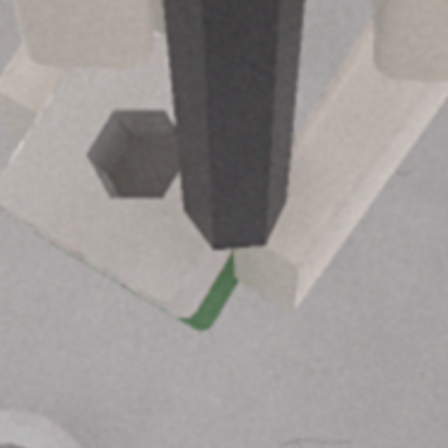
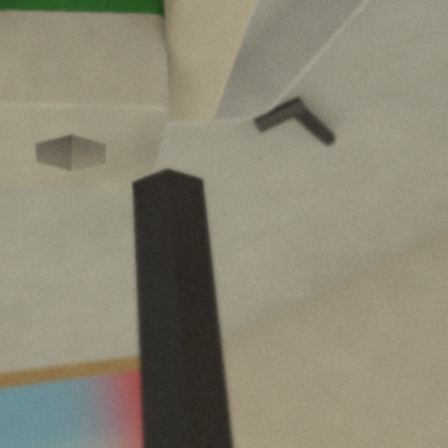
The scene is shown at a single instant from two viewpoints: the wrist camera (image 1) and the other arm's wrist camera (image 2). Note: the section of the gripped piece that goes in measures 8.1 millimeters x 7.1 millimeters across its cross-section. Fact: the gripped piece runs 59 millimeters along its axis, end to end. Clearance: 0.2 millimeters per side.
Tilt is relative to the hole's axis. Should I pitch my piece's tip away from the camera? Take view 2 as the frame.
No.
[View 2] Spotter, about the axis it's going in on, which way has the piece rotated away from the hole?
Counterclockwise
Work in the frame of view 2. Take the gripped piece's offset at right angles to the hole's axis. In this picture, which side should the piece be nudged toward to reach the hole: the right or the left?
It should be nudged toward the left.
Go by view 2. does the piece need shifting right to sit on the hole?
no
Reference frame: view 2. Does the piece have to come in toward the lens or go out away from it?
in
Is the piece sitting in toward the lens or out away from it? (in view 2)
out
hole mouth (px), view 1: (137, 154)
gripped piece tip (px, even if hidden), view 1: (235, 207)
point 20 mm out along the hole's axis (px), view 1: (89, 96)
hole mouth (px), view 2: (71, 153)
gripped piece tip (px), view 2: (167, 188)
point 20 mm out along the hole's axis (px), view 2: (67, 347)
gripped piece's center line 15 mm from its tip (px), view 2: (177, 324)
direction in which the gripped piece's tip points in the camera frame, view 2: [0.02, -0.80, 0.60]
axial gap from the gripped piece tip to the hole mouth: 0.0036 m
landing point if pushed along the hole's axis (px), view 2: (165, 156)
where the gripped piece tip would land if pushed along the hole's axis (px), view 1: (239, 215)
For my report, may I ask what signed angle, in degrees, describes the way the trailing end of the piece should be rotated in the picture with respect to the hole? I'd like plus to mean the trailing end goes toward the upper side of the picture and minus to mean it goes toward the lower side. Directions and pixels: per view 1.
-10°
